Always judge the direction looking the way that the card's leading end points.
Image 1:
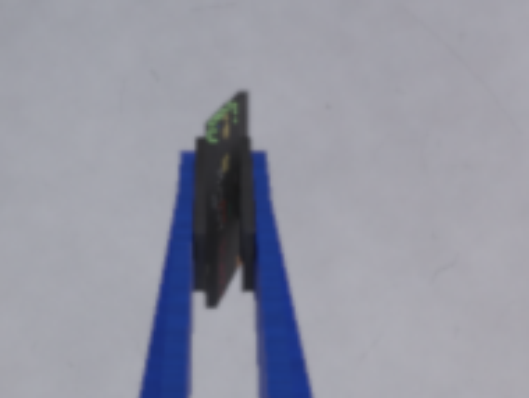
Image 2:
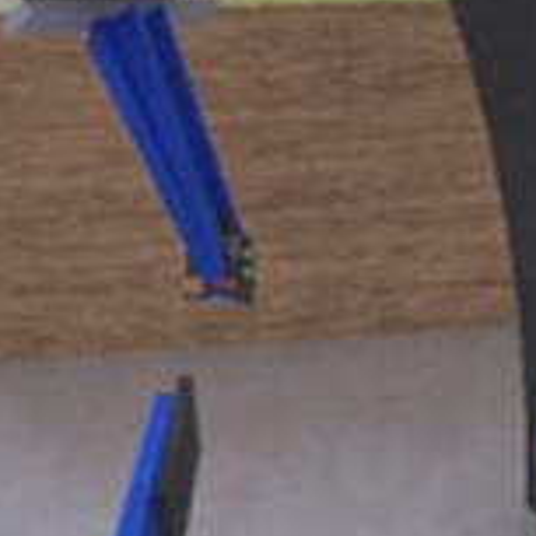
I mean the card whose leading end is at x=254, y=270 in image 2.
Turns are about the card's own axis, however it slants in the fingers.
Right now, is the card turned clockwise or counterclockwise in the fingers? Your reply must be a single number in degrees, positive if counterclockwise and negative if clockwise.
14

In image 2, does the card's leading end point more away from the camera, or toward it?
Toward

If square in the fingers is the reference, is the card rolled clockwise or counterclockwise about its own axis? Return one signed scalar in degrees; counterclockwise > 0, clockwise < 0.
14
